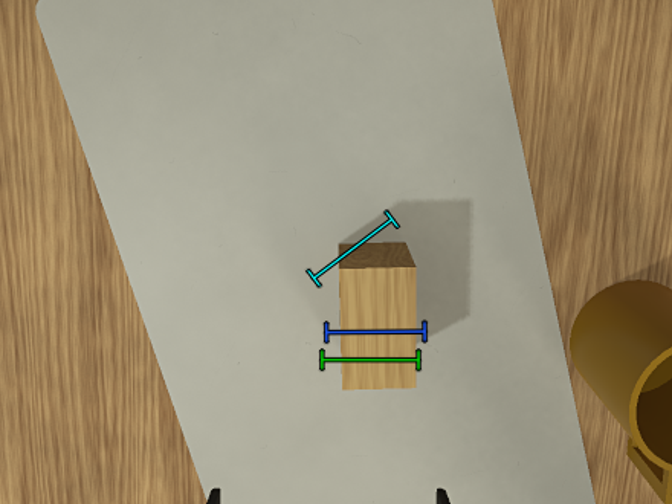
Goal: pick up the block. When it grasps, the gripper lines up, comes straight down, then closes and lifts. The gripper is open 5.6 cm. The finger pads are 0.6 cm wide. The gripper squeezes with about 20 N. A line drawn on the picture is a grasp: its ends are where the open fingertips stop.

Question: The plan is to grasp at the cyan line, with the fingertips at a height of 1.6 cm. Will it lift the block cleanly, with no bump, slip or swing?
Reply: No
